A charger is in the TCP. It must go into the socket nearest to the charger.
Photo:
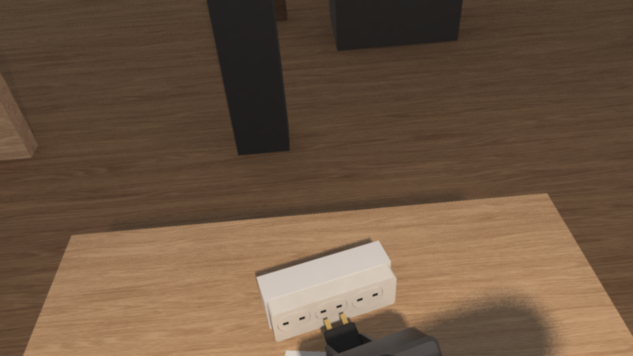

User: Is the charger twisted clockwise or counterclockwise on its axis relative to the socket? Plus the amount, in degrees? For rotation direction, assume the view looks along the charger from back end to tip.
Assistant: 4 degrees counterclockwise
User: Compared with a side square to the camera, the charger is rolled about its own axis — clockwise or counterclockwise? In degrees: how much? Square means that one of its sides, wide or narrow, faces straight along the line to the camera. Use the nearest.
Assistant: 6 degrees clockwise
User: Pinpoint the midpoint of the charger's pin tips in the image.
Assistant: (334, 317)
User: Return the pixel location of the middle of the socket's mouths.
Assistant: (331, 308)
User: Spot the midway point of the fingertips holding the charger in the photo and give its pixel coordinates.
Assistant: (344, 345)
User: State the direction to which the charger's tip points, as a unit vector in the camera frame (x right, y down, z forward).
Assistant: [-0.29, -0.63, 0.72]
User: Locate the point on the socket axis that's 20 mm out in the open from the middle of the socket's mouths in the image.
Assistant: (336, 321)
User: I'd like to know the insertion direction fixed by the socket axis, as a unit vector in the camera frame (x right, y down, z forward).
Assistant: [-0.32, -0.61, 0.73]
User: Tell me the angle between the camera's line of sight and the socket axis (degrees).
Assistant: 57
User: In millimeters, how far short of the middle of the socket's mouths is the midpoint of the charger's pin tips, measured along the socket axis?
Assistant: 11.5 mm
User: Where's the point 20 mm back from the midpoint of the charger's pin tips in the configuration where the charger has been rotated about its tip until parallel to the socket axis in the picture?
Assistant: (339, 329)
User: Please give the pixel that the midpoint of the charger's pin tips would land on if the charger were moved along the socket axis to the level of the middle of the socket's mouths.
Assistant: (331, 310)
